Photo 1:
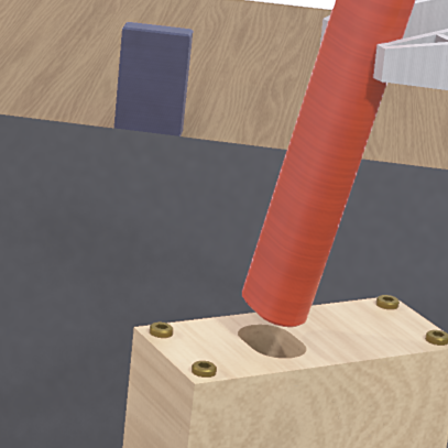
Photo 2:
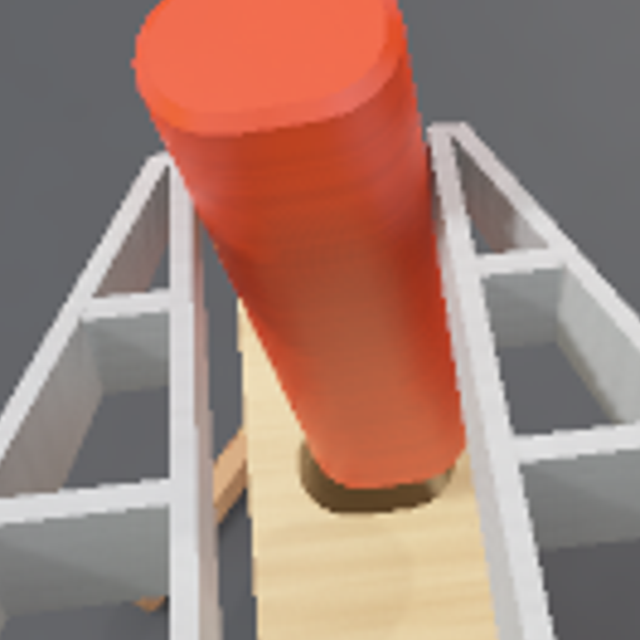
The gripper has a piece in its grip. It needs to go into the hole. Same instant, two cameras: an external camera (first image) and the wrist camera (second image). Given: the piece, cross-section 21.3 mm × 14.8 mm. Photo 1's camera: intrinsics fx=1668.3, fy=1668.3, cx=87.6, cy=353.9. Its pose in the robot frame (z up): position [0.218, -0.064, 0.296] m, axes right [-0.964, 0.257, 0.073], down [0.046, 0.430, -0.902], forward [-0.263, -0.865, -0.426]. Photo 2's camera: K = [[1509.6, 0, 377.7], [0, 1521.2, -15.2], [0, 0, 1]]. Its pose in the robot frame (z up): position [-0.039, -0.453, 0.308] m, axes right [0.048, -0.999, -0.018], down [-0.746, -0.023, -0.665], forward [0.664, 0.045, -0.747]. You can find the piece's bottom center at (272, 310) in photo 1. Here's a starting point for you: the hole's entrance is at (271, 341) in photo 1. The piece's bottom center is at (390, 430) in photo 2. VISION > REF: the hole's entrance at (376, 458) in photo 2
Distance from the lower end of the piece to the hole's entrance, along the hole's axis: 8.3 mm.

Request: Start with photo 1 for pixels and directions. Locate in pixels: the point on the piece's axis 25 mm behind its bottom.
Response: (300, 227)

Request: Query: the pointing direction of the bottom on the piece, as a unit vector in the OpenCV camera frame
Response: [-0.24, 0.86, 0.45]

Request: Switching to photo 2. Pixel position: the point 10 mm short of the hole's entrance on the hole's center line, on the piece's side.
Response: (375, 425)

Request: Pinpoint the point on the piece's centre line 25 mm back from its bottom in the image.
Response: (370, 367)

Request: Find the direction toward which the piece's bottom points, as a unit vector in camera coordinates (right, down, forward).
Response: [0.10, 0.54, 0.83]

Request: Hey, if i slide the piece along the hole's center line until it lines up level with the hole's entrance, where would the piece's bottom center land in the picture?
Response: (391, 457)

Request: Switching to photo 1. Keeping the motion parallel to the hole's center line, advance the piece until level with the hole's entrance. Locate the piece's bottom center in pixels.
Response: (269, 337)

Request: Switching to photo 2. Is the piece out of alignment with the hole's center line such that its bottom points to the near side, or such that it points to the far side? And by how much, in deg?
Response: 8° to the far side

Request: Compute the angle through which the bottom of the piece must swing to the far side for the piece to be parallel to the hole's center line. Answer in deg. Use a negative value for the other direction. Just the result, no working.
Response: -8

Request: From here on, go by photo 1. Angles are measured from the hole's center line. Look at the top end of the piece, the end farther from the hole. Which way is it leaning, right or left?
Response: Right

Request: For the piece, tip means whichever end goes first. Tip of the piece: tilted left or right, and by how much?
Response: Left by 10°
